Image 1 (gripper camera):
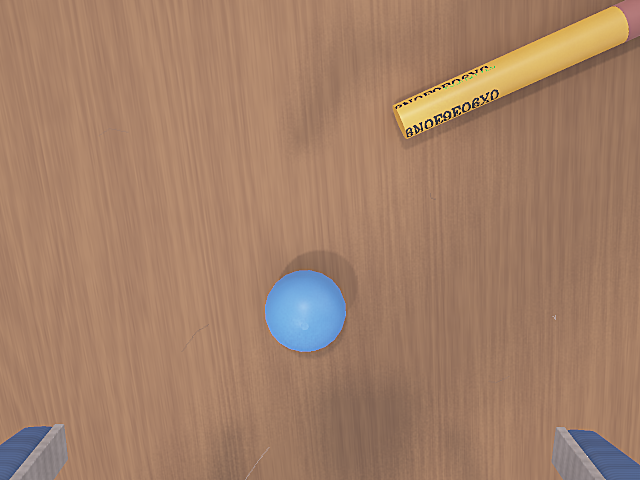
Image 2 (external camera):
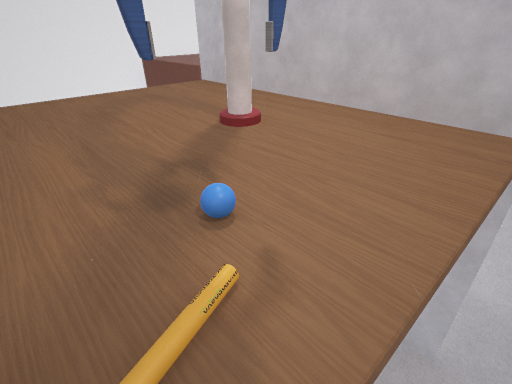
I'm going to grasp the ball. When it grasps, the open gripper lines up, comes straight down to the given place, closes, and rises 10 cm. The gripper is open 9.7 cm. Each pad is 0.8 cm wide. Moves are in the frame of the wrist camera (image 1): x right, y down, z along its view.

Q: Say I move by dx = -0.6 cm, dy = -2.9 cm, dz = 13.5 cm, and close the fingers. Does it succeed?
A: No
